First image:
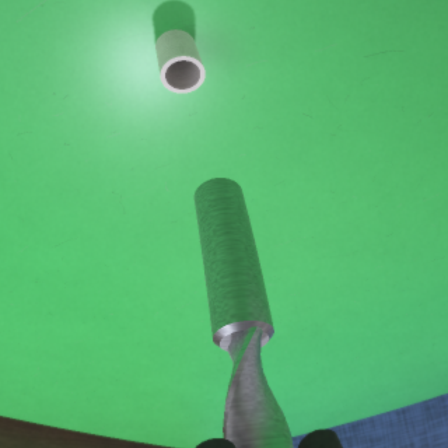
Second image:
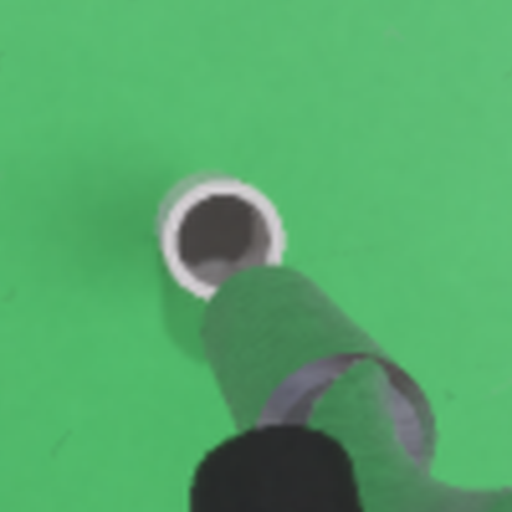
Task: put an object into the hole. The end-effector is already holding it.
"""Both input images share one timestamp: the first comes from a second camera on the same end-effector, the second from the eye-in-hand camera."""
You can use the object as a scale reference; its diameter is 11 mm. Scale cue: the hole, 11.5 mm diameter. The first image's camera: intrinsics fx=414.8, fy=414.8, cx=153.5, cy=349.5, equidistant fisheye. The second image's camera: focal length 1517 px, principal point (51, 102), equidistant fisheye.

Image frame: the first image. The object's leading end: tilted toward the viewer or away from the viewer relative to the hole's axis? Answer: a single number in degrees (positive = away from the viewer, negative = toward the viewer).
2
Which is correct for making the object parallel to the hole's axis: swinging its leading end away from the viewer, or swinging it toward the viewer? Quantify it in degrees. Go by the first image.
toward, 2°
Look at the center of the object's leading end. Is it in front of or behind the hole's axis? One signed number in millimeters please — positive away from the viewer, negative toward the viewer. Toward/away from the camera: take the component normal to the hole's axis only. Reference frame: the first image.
-1.3
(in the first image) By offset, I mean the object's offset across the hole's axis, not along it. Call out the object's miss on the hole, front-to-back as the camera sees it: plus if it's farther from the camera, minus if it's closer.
-1.3 mm
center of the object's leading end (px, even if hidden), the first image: (217, 192)
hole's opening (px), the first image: (182, 75)
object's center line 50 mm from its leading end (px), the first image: (253, 409)
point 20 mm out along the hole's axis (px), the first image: (190, 106)
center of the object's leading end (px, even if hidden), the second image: (265, 328)
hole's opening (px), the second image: (223, 241)
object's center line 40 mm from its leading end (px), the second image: (356, 459)
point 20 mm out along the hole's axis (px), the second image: (238, 258)
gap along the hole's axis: 59.3 mm
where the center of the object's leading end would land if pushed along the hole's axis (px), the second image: (213, 255)
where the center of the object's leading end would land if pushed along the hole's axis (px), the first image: (187, 70)
